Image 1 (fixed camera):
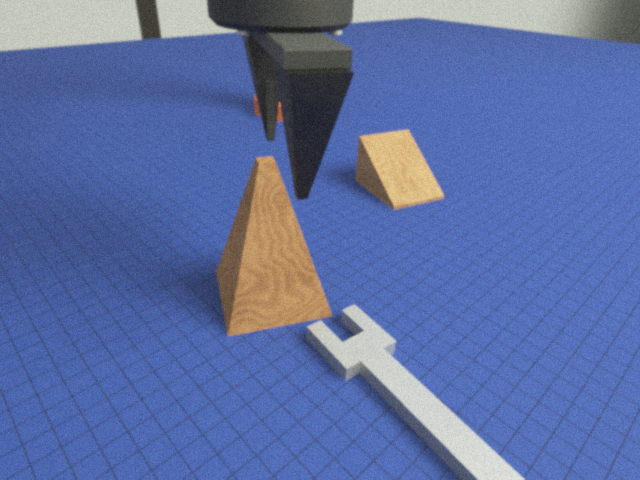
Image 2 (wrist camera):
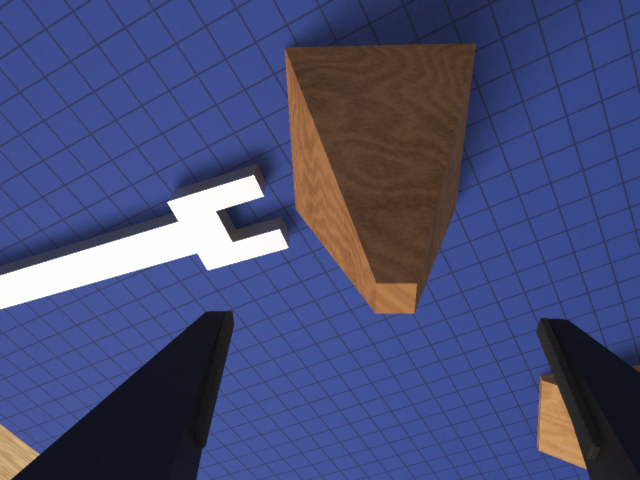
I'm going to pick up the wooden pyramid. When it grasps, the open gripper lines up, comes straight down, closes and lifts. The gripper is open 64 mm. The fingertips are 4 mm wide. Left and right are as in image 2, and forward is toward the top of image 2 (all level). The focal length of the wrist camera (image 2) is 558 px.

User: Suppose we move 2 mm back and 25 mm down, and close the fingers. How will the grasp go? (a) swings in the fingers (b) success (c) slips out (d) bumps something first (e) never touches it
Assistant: b
